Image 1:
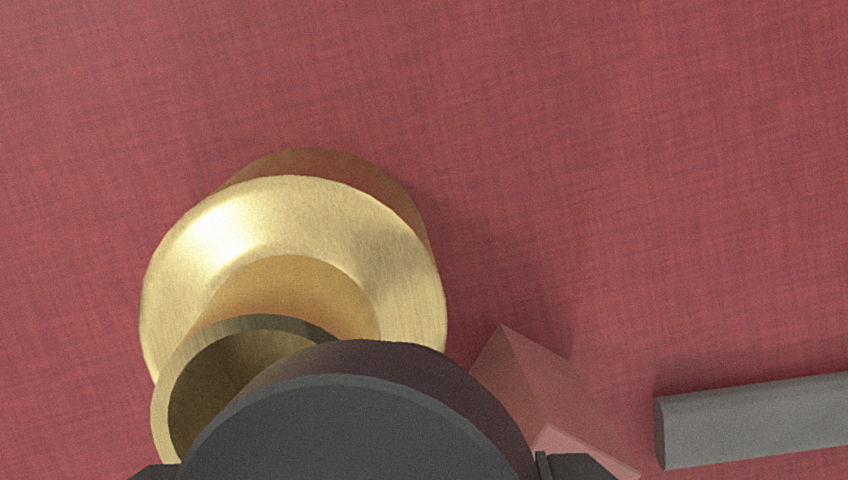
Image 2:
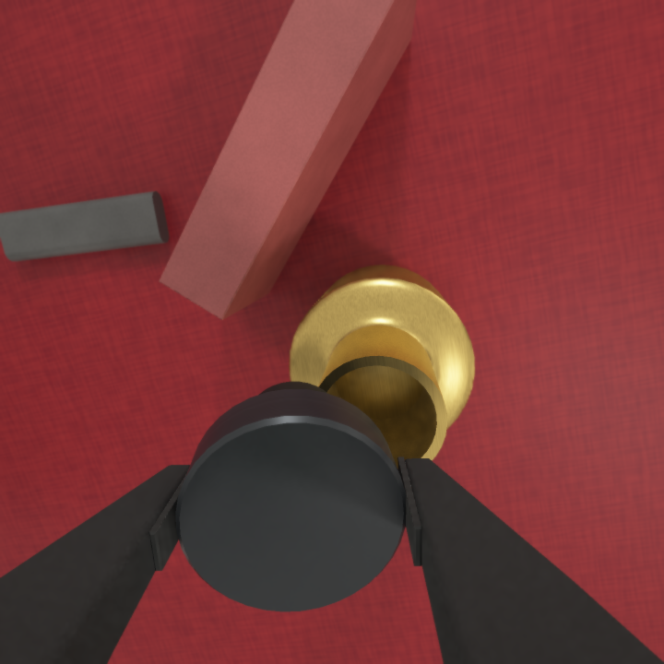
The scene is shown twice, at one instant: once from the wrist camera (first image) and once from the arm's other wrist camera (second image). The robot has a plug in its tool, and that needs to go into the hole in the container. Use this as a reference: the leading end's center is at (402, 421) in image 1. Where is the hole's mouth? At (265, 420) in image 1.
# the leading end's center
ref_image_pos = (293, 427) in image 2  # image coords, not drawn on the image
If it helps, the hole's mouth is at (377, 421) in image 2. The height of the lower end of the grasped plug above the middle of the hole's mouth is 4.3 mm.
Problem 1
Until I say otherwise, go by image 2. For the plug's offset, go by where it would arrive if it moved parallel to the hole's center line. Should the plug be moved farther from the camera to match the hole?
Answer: No

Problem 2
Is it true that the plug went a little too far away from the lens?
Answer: Yes
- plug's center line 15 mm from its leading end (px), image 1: (386, 462)
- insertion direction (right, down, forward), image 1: [-0.06, -0.23, 0.97]
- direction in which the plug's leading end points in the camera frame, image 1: [0.14, -0.18, 0.97]
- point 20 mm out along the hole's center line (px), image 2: (376, 455)
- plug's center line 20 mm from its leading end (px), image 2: (293, 466)
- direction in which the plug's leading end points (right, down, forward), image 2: [-0.08, -0.27, 0.96]
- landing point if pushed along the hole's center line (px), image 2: (296, 421)
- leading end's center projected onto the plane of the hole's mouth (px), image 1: (402, 410)

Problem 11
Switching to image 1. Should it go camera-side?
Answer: No.

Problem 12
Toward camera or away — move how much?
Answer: 4.6 mm away from the camera.
